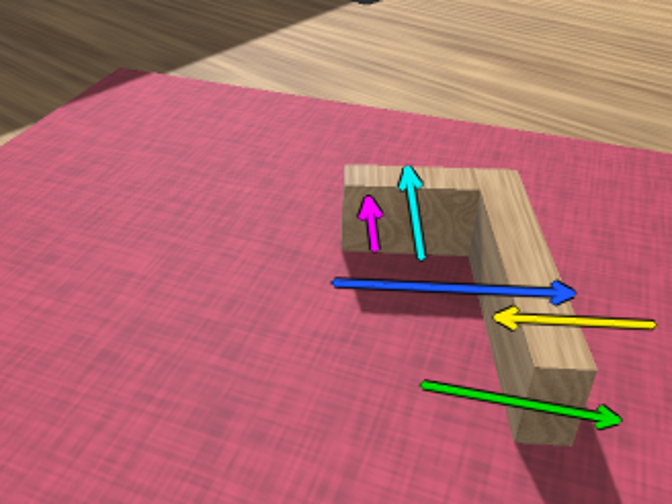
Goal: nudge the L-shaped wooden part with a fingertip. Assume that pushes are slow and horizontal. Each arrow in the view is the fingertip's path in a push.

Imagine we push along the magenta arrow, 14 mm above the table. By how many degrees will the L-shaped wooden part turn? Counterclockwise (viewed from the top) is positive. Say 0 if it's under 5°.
-19
